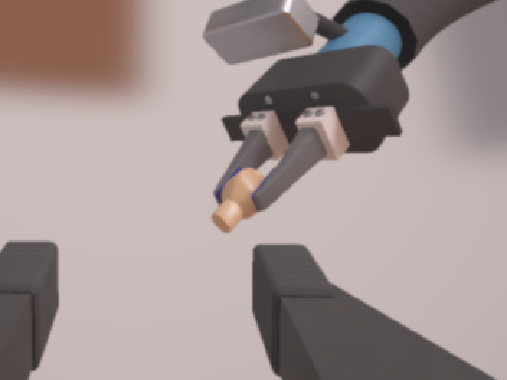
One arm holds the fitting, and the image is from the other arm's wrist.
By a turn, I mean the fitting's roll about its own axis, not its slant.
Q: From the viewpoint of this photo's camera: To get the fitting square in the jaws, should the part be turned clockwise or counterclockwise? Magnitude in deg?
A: 30° clockwise
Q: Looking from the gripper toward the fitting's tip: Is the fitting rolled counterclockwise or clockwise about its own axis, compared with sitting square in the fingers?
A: Clockwise
